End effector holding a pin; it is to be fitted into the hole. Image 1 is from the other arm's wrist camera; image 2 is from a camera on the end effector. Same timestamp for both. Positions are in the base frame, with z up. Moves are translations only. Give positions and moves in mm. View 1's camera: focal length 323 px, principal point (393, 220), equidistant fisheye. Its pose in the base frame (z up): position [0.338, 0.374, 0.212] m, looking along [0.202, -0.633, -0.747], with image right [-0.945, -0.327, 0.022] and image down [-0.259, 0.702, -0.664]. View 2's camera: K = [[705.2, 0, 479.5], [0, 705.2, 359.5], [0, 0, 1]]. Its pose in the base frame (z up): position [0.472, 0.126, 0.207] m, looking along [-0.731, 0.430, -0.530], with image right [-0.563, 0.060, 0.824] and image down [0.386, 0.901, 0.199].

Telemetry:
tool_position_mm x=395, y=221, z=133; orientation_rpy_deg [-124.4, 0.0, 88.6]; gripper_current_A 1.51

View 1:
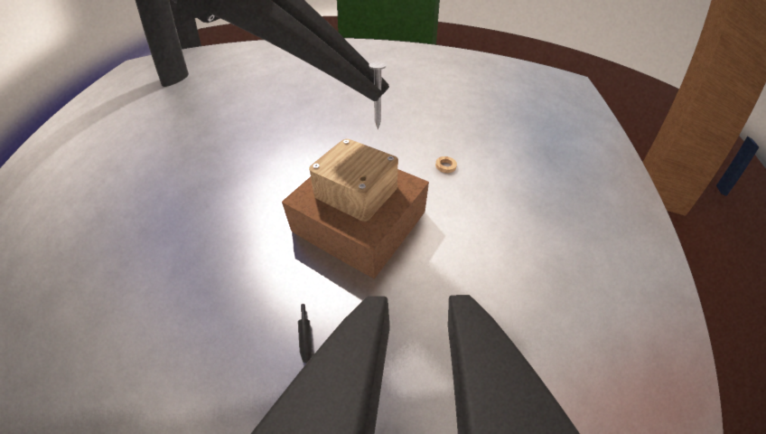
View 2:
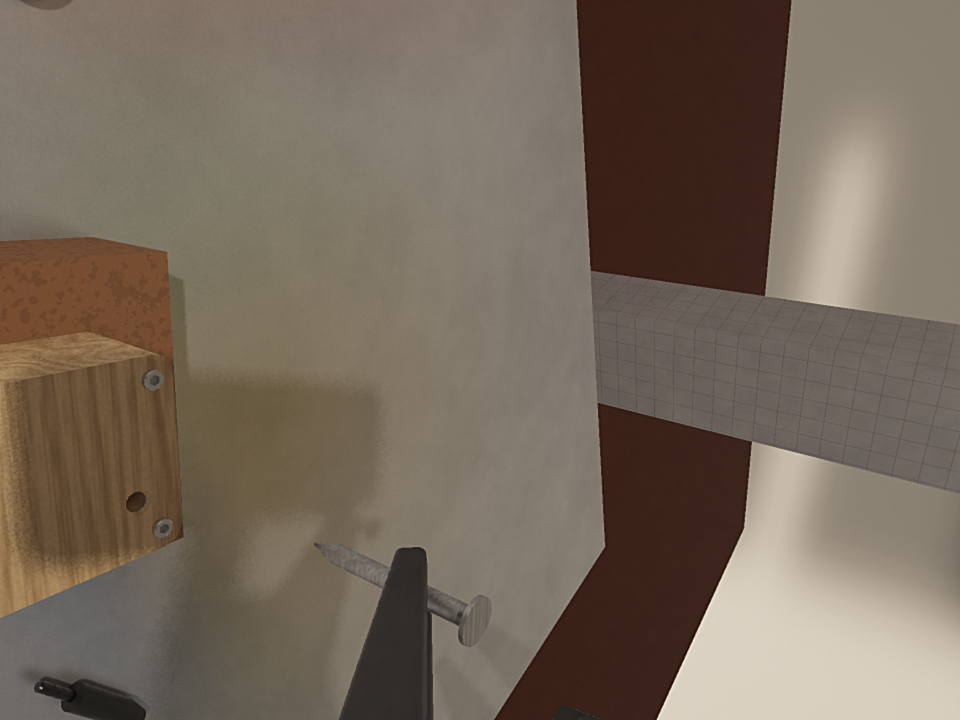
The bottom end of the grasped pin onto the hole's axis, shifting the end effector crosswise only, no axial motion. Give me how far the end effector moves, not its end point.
x=12, y=-2, z=0
